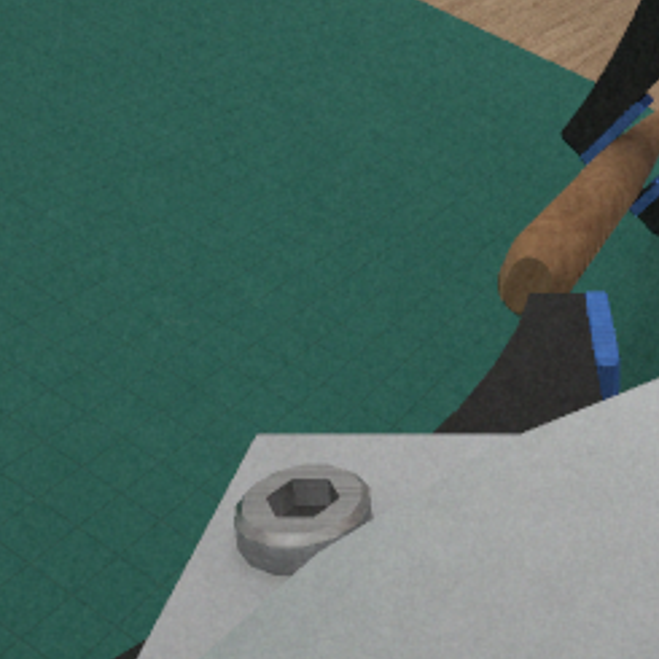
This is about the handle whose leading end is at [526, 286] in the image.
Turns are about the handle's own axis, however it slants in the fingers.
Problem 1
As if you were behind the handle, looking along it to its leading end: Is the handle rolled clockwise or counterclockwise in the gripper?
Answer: clockwise
